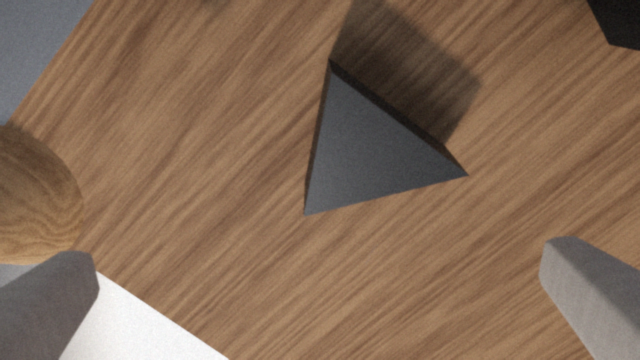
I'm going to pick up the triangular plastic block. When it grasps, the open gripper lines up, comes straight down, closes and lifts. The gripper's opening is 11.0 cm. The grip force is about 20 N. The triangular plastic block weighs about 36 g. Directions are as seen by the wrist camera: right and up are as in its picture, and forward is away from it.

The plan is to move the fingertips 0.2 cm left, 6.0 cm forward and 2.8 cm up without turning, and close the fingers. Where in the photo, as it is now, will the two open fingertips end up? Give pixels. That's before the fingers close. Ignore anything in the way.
(167, 166) and (459, 158)

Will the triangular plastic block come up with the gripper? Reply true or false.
true

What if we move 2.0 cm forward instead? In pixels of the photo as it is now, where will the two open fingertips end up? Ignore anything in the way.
(130, 258) and (507, 247)

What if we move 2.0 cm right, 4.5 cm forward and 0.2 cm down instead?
(217, 251) and (535, 242)

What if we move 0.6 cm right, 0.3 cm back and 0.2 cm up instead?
(116, 265) and (572, 252)

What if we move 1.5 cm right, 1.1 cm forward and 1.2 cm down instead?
(173, 308) and (578, 296)

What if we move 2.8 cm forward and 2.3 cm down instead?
(140, 329) and (497, 319)

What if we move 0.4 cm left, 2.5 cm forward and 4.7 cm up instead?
(122, 98) and (487, 88)
